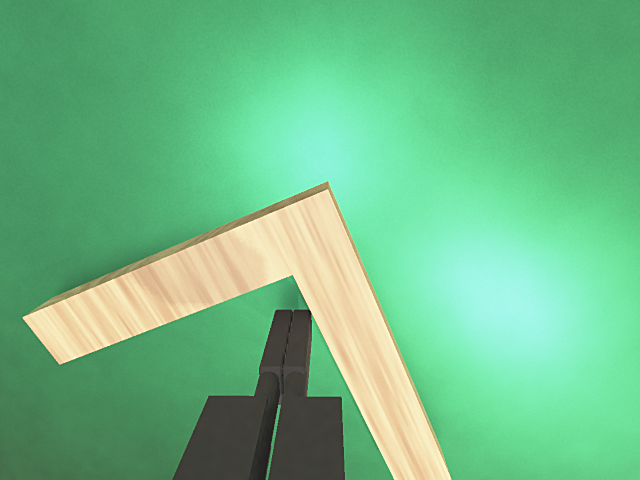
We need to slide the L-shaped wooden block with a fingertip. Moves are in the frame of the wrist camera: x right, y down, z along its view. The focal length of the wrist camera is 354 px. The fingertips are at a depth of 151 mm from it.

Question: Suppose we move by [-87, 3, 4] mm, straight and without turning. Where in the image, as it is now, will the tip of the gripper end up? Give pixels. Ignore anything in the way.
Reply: [94, 329]

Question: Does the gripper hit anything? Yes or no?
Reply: Yes

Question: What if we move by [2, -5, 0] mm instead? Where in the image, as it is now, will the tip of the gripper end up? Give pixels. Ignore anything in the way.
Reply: [298, 313]

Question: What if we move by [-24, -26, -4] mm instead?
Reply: [234, 264]
